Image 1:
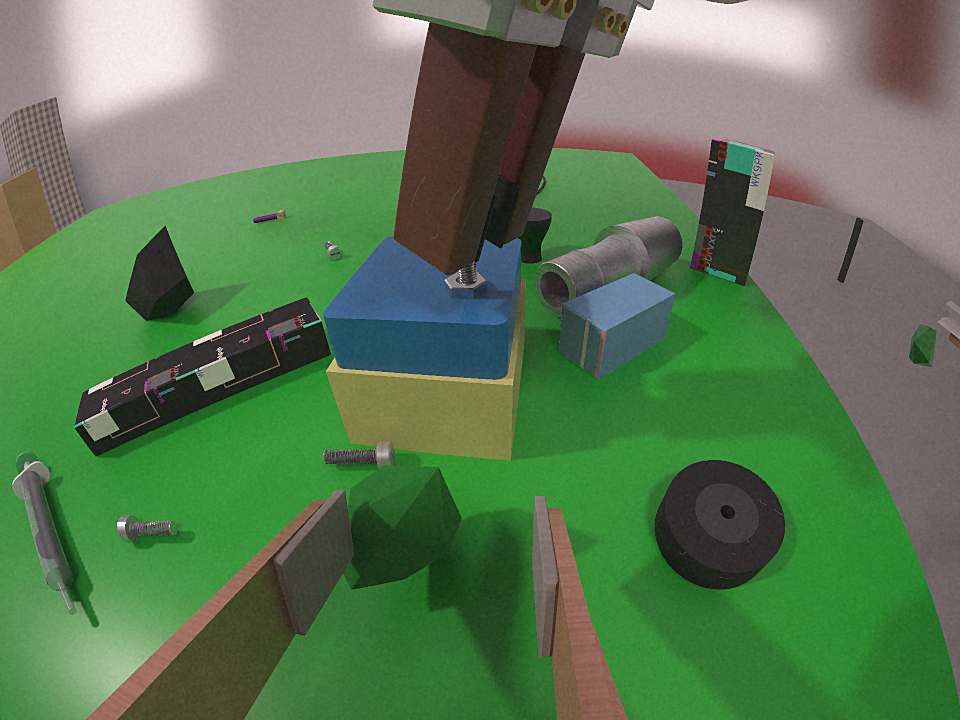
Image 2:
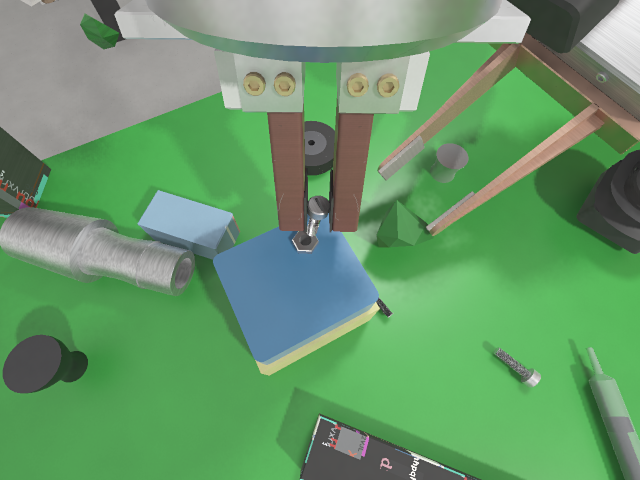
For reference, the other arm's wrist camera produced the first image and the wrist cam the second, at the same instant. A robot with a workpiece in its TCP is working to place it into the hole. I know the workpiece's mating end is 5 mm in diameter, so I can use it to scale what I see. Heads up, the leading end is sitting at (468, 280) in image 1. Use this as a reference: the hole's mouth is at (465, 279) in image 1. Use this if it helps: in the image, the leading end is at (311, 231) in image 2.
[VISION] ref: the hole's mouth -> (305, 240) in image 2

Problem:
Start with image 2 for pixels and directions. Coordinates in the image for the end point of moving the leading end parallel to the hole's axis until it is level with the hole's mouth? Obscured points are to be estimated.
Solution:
(311, 233)
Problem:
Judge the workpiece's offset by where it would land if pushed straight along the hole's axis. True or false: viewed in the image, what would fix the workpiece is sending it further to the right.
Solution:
False
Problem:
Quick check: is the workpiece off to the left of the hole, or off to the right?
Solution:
It's off to the right.
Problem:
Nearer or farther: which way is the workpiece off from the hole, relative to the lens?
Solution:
Farther
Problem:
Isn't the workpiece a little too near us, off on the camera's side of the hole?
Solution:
No
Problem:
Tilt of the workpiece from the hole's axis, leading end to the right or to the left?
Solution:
Left
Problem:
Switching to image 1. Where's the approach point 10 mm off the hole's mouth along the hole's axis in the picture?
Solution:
(463, 247)
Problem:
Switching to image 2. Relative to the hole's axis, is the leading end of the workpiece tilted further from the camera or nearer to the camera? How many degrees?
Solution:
4 deg nearer
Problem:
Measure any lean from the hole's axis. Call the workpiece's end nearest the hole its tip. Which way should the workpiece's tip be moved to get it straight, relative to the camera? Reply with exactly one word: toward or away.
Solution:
away
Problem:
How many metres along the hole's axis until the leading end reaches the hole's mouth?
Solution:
0.0017 m
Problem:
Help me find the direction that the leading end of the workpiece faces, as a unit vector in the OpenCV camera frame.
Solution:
[-0.14, 0.45, 0.88]
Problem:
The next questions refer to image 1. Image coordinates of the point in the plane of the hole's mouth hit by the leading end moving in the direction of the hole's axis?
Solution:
(468, 286)
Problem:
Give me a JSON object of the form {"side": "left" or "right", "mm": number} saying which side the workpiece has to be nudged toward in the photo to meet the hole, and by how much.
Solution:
{"side": "left", "mm": 0.8}
